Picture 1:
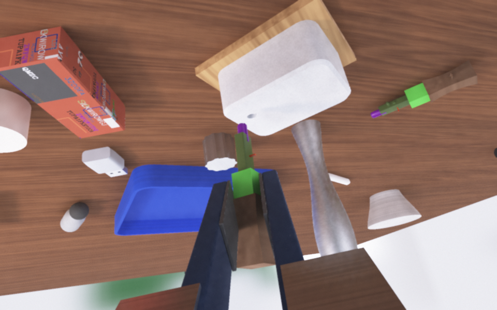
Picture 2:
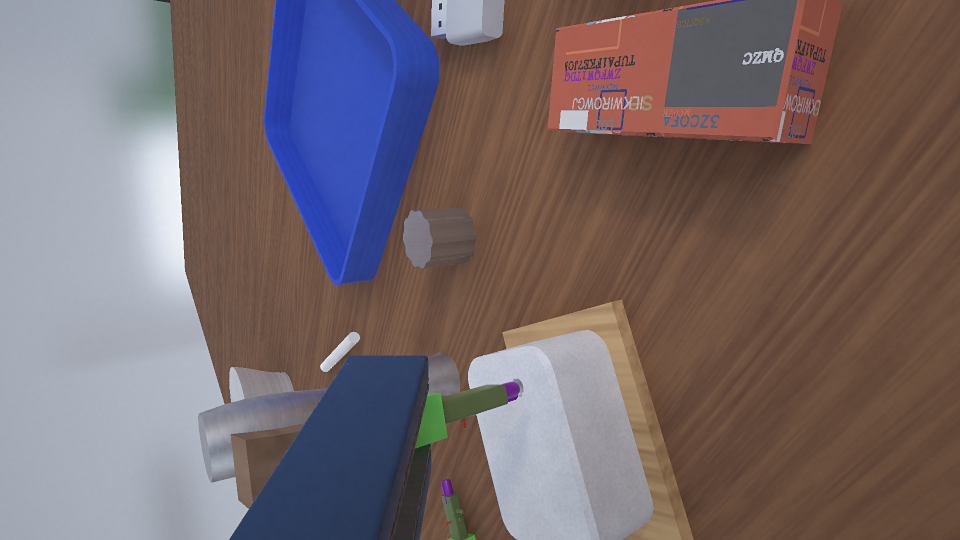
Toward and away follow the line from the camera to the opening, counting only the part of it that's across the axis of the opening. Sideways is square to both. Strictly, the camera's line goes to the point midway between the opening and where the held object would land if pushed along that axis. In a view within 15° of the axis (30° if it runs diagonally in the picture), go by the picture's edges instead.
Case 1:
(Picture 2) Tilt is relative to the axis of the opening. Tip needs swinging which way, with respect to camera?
Toward the camera.
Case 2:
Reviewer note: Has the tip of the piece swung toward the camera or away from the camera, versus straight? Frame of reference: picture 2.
The tip has swung 3° away from the camera.
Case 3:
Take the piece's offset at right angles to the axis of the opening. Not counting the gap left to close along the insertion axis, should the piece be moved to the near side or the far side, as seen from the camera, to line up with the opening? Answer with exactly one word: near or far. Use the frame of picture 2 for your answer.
far
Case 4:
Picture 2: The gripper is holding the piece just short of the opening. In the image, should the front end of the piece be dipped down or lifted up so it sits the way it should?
up
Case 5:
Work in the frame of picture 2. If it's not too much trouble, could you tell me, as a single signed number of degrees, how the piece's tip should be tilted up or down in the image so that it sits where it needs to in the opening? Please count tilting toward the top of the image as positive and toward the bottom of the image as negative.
+2°
